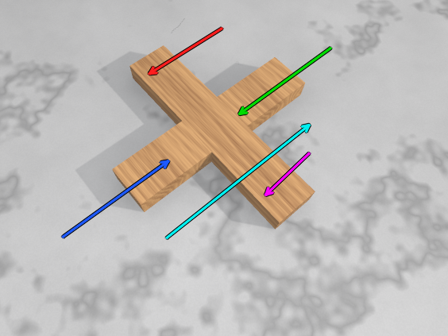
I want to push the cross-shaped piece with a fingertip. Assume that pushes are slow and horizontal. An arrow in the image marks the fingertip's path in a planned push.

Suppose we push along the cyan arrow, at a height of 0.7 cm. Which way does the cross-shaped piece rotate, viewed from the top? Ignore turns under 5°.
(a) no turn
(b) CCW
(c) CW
b
